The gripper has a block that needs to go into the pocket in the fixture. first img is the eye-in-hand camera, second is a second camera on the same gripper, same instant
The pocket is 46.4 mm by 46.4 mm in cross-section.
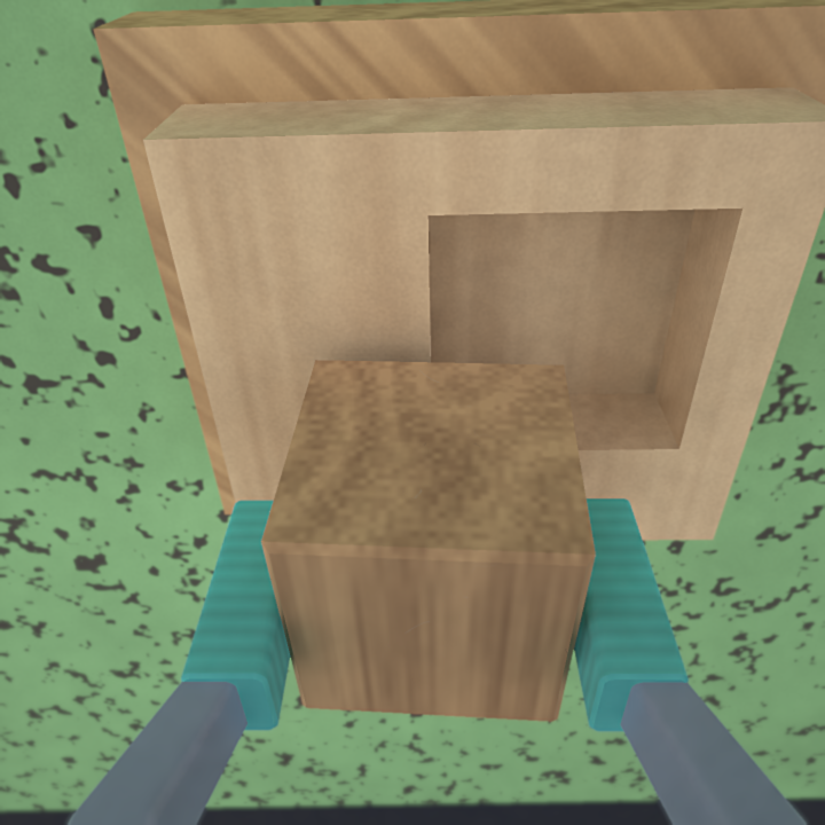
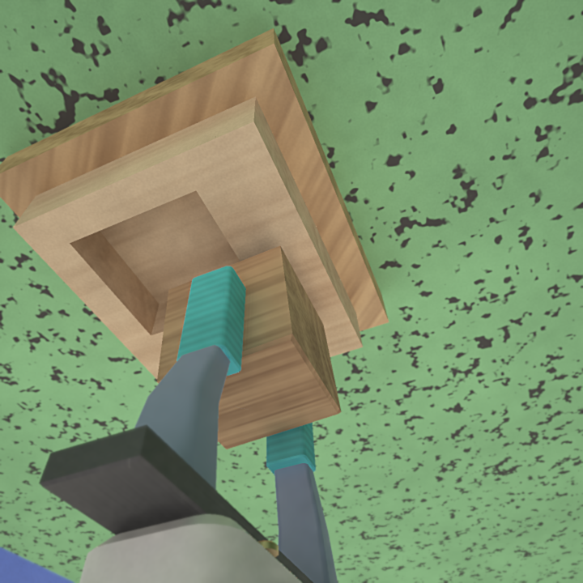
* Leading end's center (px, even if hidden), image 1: (438, 449)
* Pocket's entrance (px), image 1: (568, 345)
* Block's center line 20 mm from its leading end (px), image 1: (433, 534)
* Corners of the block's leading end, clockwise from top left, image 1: (323, 361), (556, 366), (535, 523), (343, 516)
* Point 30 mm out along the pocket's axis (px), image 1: (604, 463)
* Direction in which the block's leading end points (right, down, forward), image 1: [0.07, -0.64, 0.76]
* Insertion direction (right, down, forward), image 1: [0.02, -0.60, 0.80]
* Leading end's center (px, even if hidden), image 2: (250, 306)
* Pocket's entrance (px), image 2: (170, 271)
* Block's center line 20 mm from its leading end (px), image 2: (252, 349)
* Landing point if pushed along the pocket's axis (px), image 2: (250, 298)
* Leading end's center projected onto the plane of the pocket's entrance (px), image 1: (438, 435)
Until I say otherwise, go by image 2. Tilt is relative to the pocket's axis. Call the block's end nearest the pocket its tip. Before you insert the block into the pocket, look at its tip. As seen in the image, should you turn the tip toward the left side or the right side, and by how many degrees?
The right side, 4 degrees
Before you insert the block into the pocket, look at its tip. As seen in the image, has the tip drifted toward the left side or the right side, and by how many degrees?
The left side, 4 degrees
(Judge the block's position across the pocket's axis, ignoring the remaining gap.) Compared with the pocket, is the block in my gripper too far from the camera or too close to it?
It's too far from the camera.
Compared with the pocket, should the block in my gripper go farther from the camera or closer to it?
It should go closer to the camera.
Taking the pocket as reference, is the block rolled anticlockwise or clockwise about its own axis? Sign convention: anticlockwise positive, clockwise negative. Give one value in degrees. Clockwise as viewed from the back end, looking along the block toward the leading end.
0
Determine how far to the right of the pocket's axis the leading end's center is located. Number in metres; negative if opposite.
0.0283
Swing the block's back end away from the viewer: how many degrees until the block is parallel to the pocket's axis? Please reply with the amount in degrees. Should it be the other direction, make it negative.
-1
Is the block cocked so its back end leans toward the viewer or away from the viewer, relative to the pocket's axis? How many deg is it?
1 deg away
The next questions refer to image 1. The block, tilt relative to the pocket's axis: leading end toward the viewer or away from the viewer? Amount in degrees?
2 deg toward
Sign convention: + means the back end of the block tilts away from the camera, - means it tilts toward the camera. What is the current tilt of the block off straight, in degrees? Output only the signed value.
+2
